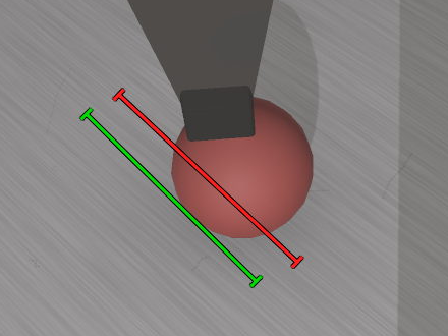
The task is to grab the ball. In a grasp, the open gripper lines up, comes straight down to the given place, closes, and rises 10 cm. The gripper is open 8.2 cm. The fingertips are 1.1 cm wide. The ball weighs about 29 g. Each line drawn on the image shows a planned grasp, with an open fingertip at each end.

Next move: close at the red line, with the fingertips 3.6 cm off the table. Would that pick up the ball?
No
